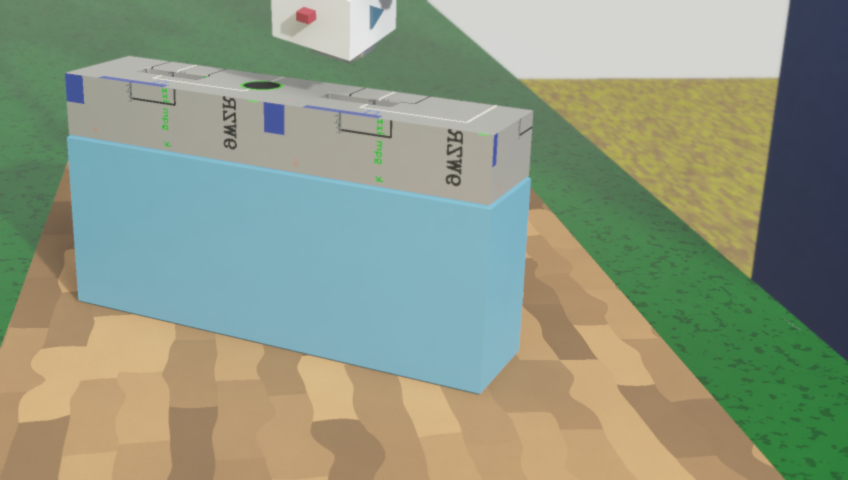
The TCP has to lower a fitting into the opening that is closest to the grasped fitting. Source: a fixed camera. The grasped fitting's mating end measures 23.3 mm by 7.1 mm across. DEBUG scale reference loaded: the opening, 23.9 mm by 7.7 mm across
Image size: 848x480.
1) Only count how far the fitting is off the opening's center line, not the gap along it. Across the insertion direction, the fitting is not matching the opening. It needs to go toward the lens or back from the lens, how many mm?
Toward the lens, 4.0 mm.
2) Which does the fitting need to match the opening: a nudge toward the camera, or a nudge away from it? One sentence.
It needs a nudge toward the camera.
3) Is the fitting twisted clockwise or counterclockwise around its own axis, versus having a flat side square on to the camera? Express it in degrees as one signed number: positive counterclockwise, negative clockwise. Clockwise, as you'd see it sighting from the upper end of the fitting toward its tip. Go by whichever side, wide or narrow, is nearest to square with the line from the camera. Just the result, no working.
-34
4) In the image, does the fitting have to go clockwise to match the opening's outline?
No.
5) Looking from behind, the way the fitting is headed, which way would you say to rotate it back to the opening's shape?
Counterclockwise.
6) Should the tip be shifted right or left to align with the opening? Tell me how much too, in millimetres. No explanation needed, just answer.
right, 7.0 mm
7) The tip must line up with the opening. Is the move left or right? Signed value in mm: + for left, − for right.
-7.0
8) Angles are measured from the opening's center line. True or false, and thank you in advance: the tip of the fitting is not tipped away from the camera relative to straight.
False
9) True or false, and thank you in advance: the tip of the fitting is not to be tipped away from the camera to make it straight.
True
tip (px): x=334, y=55
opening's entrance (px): x=358, y=98
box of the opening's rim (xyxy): [315, 91, 401, 106]
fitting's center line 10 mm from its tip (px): x=334, y=23
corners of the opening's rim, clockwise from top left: x=315, y=96, x=328, y=91, x=401, y=101, x=390, y=106
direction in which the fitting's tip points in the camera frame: [-0.04, 0.80, 0.60]
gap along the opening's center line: 11.8 mm
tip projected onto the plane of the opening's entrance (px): x=334, y=95
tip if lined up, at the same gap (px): x=359, y=58
